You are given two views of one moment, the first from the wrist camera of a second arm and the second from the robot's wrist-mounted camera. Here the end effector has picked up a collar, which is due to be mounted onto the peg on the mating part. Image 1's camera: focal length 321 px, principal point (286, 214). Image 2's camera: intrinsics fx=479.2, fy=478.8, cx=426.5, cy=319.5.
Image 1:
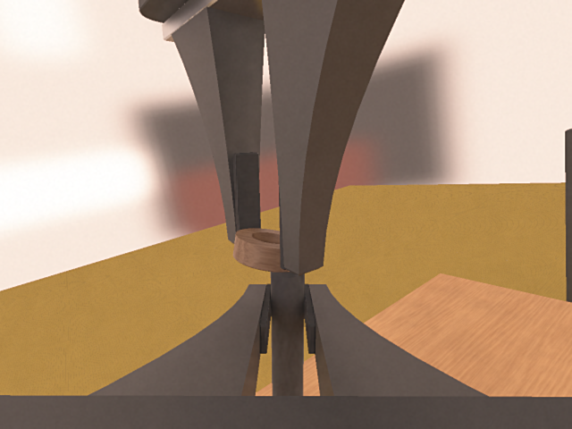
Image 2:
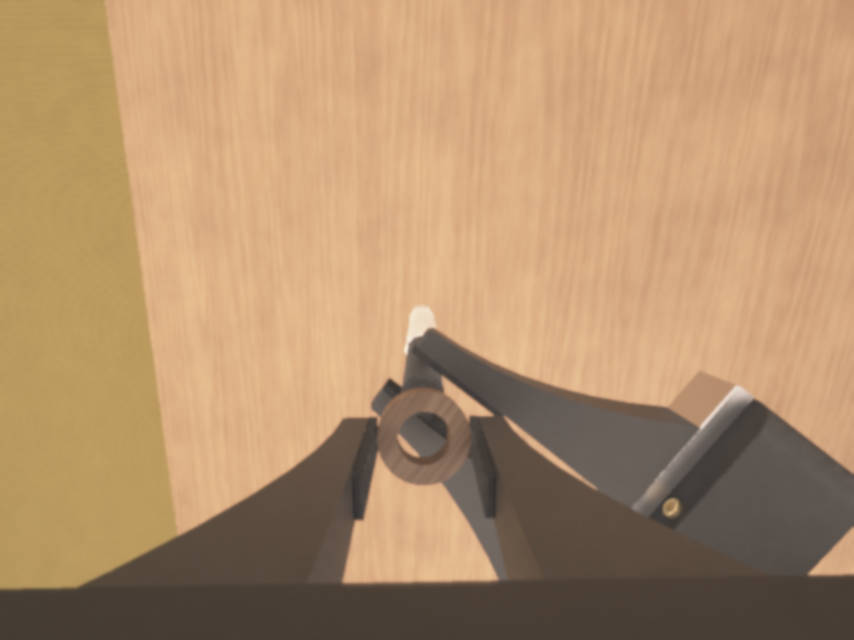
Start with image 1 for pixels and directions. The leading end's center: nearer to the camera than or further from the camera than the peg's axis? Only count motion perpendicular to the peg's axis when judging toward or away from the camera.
Nearer
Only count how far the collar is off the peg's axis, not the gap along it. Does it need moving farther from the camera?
Yes.
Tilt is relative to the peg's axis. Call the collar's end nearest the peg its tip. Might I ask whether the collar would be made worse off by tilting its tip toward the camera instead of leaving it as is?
Yes
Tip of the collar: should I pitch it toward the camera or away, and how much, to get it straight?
Away, 2°
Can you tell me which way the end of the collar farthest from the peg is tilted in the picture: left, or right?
Right
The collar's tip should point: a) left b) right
b
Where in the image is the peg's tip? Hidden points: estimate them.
(287, 267)
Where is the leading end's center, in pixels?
(268, 259)
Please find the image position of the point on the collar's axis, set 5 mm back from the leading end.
(270, 244)
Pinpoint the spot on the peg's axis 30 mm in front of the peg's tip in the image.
(287, 180)
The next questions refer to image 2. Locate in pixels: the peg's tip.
(422, 396)
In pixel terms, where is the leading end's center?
(422, 431)
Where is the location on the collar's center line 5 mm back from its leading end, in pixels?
(423, 436)
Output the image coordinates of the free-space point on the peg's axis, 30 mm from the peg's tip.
(423, 440)
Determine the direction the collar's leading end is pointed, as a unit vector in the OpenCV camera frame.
[-0.07, 0.01, 1.00]
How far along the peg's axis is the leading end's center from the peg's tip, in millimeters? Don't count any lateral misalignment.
5 mm
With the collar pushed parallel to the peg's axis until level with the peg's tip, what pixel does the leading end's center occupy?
(422, 424)
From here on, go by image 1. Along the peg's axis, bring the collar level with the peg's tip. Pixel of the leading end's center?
(268, 273)
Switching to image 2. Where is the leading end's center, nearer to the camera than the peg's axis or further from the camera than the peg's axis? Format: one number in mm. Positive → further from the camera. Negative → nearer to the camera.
8
